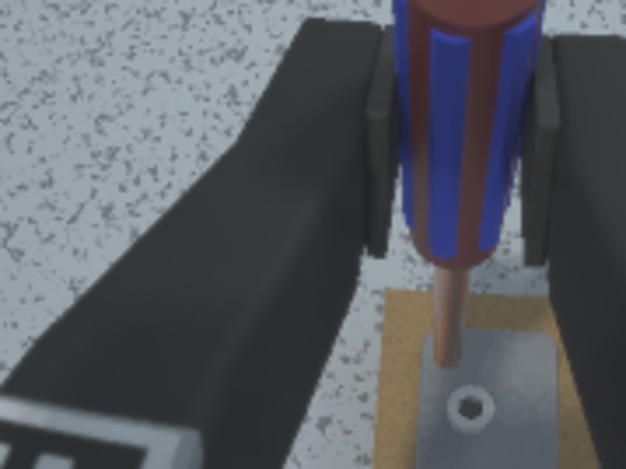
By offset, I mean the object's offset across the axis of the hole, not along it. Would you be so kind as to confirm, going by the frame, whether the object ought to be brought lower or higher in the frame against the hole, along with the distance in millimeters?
Lower, 6.1 mm

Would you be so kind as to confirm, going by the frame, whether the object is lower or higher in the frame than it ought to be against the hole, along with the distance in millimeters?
Higher, 6.1 mm

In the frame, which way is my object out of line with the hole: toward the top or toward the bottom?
top

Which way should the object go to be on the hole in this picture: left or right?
right
